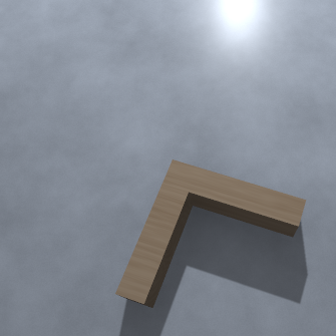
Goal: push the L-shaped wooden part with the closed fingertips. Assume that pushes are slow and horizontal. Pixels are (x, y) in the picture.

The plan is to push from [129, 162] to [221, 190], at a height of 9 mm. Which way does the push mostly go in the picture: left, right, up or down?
right

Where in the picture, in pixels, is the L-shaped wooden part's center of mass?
[200, 219]

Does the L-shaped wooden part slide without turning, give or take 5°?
No.
